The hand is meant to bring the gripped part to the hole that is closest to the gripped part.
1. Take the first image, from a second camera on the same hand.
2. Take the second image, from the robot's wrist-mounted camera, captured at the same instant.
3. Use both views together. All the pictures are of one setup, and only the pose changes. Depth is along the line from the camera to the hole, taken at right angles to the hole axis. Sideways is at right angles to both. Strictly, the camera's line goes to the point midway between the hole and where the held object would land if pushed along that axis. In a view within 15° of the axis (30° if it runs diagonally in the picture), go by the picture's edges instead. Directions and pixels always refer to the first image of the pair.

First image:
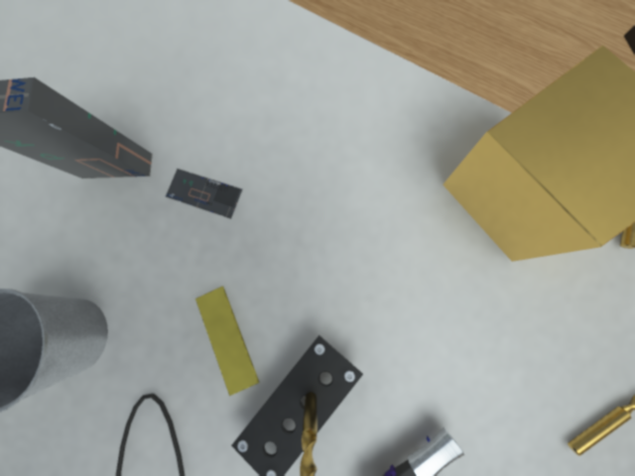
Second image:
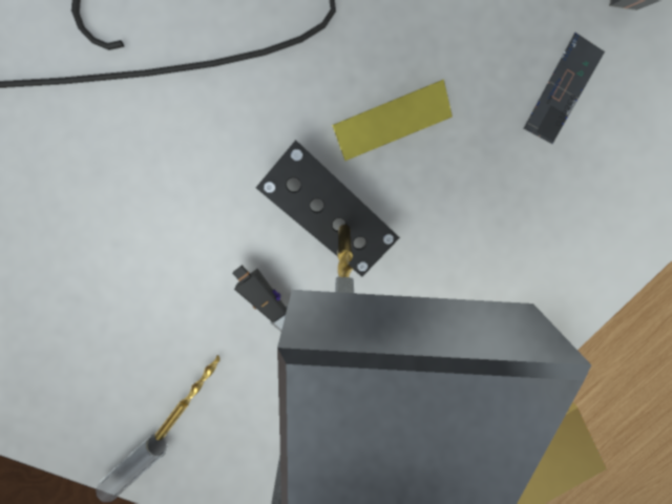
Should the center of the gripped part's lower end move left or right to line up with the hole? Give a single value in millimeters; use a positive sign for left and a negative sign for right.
0.8
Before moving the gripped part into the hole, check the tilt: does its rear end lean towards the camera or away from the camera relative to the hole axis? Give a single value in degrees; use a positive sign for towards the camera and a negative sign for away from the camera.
-4
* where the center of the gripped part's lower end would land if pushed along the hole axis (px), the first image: (311, 396)

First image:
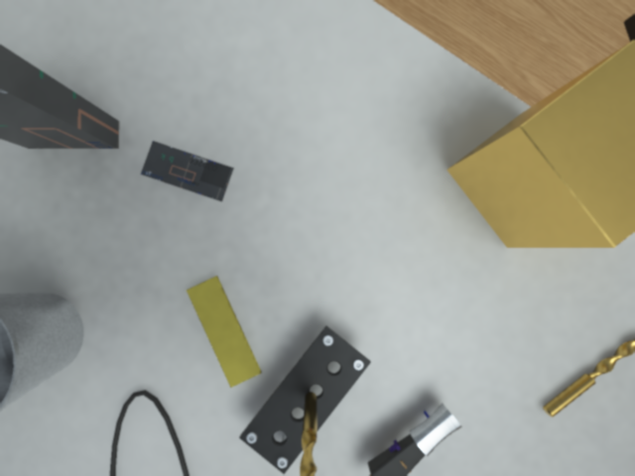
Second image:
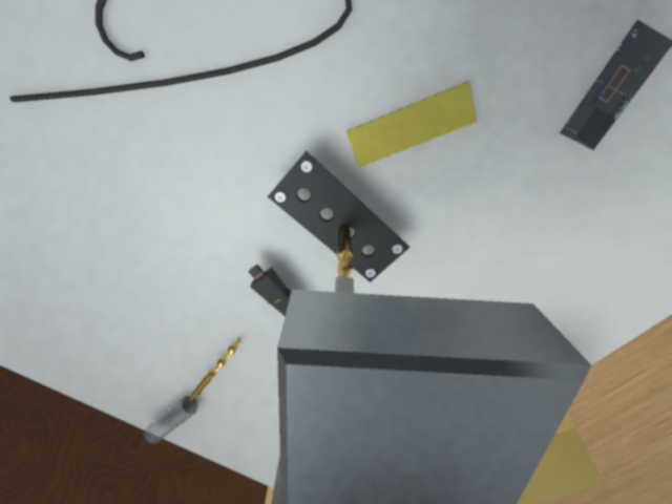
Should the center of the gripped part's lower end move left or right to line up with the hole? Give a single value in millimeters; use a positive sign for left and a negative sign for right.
-3.0
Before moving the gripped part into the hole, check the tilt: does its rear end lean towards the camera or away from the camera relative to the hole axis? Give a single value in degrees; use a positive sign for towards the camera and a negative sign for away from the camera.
0
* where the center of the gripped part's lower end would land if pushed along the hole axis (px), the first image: (310, 396)

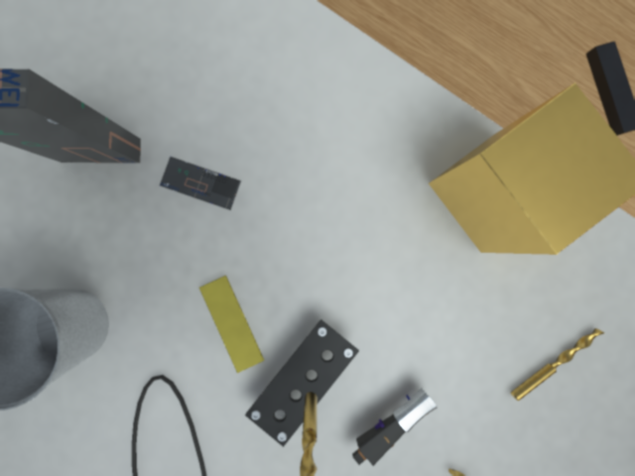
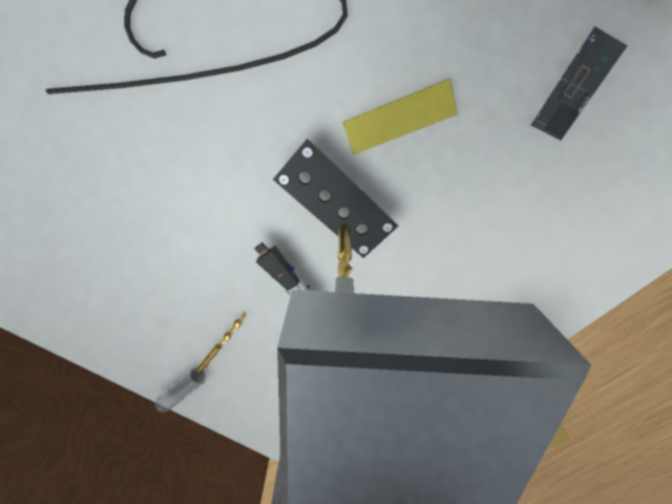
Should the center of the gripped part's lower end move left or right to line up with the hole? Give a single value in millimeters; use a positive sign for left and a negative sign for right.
0.0
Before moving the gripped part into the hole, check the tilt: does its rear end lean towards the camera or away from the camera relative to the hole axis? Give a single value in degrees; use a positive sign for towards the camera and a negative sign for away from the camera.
0
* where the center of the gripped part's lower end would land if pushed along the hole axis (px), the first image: (311, 375)

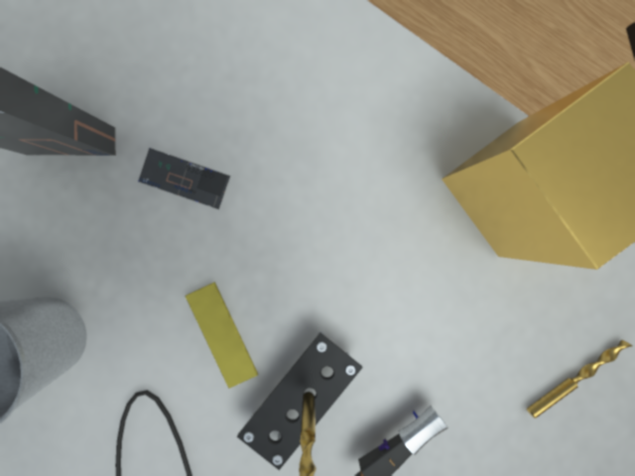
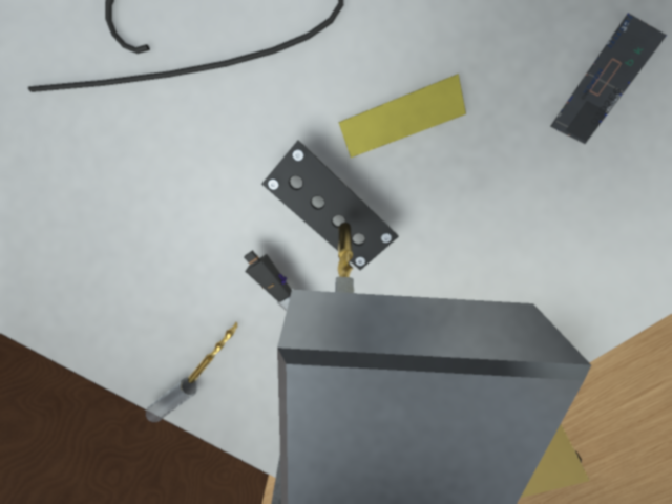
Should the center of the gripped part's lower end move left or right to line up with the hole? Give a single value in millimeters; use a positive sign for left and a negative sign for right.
-0.7
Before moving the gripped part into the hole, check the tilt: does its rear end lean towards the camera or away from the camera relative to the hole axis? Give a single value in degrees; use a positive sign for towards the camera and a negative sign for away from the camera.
3
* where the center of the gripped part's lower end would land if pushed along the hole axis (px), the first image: (309, 388)

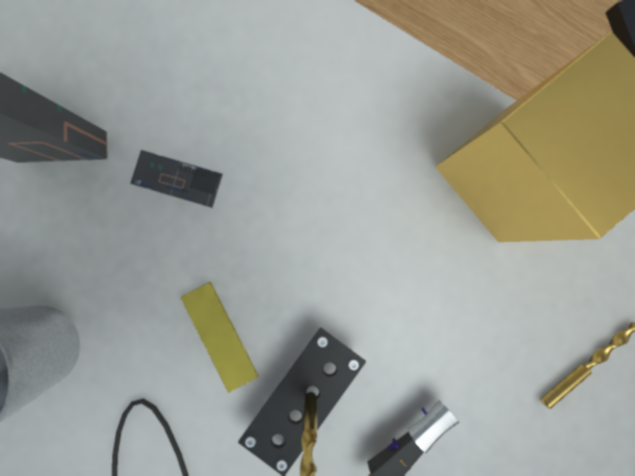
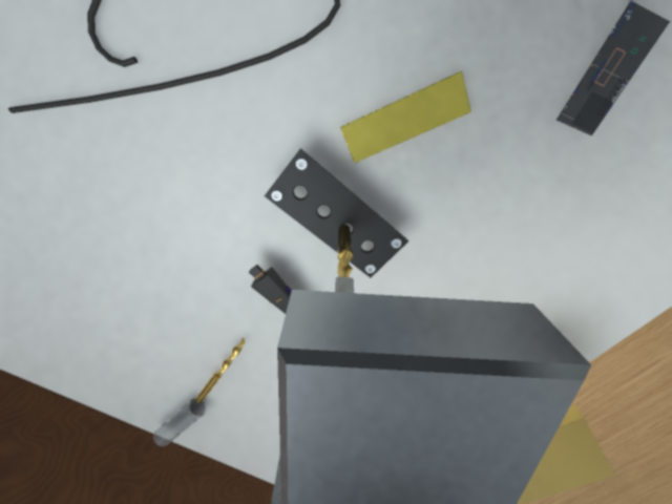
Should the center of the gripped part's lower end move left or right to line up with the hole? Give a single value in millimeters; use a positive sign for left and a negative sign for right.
-1.0
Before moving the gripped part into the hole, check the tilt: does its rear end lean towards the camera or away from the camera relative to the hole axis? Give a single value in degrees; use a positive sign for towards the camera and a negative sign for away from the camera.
0
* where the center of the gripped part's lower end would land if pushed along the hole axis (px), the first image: (310, 395)
